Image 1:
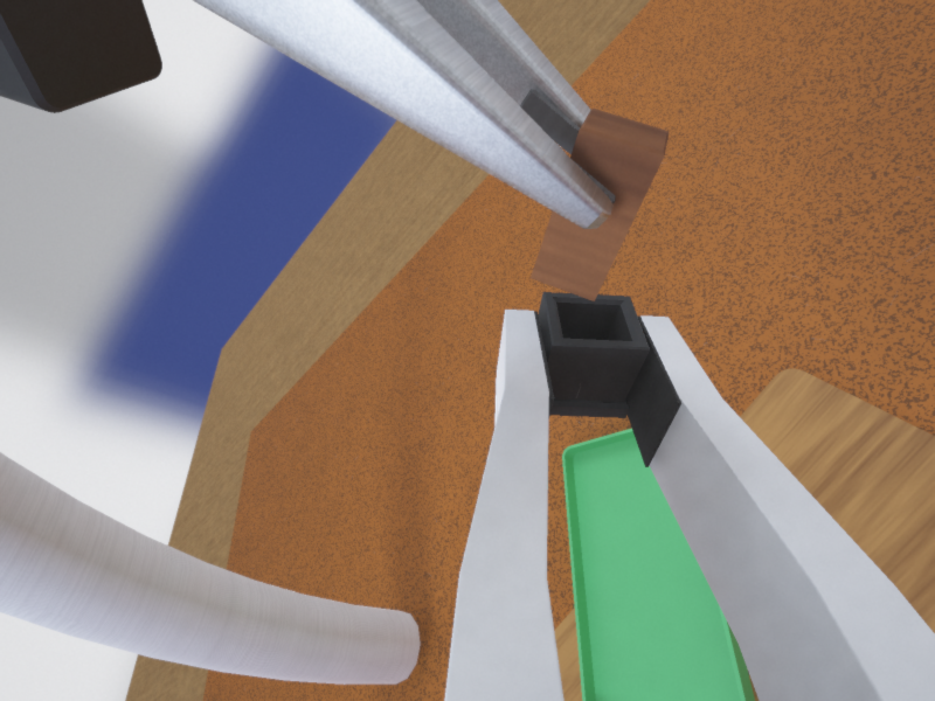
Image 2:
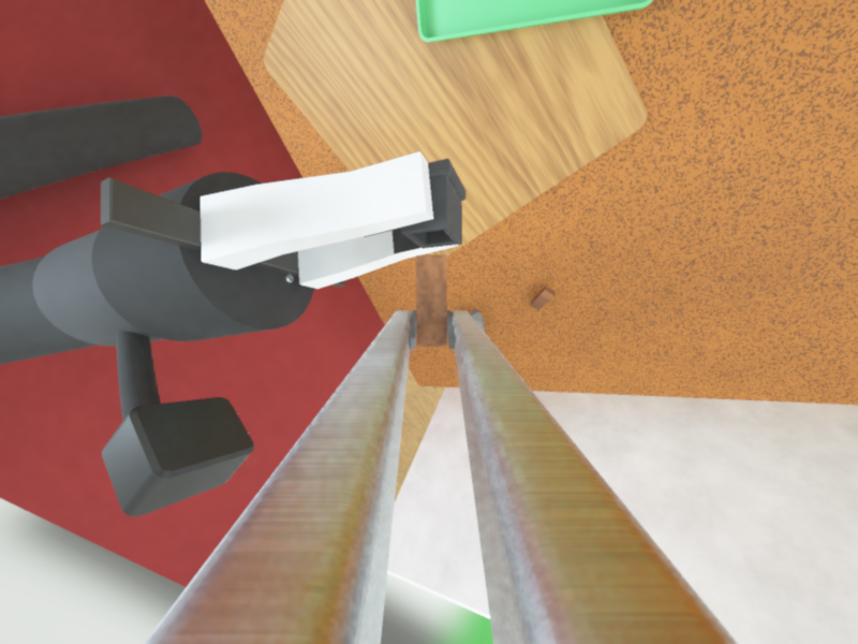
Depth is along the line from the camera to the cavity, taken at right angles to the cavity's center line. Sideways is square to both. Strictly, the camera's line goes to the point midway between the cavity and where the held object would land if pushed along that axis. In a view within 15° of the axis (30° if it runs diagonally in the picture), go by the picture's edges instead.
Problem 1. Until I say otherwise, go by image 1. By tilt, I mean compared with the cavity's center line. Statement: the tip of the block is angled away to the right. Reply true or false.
false

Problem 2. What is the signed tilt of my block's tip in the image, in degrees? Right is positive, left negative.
-5.8°

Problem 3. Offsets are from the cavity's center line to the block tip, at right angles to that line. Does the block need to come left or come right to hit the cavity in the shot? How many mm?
Right, 8.6 mm

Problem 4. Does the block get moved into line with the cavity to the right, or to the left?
right

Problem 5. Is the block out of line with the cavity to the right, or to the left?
left

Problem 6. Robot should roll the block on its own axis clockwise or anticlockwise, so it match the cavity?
anticlockwise

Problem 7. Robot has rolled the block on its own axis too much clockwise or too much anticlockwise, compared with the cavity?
clockwise
